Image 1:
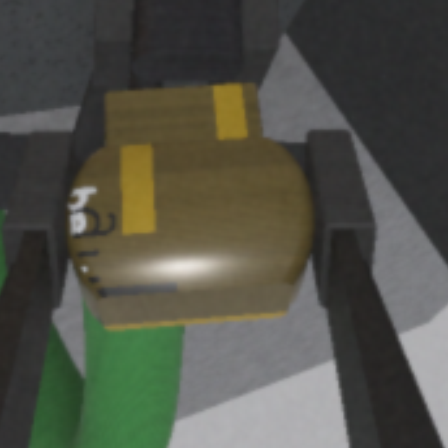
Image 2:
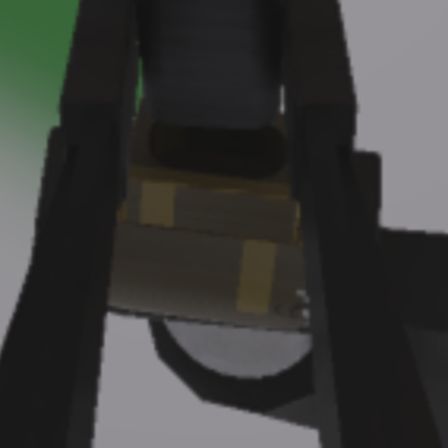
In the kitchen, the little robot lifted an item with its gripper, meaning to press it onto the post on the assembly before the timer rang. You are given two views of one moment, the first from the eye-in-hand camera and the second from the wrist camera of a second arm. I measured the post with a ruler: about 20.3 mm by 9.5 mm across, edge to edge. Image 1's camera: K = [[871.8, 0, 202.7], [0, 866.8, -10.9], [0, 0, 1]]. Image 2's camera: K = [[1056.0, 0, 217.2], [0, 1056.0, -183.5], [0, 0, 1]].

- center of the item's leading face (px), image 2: [218, 144]
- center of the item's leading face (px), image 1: [181, 108]
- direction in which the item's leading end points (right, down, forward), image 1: [-0.08, -0.79, 0.61]
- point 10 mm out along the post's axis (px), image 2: [212, 143]
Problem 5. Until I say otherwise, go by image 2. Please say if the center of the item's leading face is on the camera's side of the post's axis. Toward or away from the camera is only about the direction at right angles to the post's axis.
yes
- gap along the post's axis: 7.4 mm
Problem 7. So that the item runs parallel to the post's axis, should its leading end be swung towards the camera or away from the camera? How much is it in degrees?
away, 0.4°
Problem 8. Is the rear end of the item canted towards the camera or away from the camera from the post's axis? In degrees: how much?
away, 0.4°
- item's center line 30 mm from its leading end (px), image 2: [208, 256]
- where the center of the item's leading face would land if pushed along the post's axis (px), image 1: [181, 73]
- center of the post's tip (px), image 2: [211, 100]
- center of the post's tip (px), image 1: [187, 67]
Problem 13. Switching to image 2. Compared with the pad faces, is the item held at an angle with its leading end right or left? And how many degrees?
right, 4.1°
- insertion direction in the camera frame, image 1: [-0.01, -0.79, 0.62]
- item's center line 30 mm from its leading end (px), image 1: [193, 273]
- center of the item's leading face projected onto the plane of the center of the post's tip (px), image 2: [217, 112]
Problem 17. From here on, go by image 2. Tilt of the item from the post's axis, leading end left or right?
right
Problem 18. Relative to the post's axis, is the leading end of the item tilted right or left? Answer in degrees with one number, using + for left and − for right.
-4.1
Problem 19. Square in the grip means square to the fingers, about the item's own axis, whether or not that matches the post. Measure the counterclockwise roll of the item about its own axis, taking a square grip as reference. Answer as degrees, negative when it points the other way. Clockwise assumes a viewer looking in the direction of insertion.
0.0
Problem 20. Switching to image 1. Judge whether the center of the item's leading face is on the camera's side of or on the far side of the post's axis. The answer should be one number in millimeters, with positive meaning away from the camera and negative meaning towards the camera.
2.0
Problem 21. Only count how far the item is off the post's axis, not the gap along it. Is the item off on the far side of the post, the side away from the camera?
Yes
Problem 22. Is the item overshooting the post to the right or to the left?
left
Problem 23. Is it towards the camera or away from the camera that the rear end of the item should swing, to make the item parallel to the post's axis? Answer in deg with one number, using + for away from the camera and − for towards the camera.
-0.1
